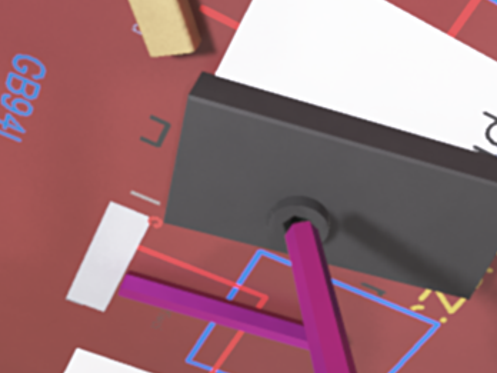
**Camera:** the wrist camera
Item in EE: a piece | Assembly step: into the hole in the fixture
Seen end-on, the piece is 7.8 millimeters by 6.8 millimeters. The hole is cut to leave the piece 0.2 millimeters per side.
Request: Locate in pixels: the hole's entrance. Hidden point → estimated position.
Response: (298, 228)
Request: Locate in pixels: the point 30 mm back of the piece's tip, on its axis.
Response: (329, 346)
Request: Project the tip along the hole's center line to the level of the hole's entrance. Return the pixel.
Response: (308, 199)
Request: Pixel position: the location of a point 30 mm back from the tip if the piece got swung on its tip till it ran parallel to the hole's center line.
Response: (276, 344)
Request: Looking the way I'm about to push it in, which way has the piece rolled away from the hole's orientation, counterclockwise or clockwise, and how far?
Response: Counterclockwise, 16°.
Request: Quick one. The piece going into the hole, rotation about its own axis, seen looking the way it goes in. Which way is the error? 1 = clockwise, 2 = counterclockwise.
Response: 2
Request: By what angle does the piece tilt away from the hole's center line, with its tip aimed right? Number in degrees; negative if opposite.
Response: -20
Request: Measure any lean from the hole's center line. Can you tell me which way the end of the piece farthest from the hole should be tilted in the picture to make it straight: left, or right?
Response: Left
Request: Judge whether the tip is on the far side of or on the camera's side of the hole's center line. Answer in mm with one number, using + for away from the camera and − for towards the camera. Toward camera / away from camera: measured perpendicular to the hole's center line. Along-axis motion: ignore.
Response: -10
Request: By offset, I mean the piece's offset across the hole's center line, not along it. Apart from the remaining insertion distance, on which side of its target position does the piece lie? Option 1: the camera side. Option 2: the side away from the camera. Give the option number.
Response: 1
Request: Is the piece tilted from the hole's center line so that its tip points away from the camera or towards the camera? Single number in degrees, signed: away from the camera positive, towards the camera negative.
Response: -1
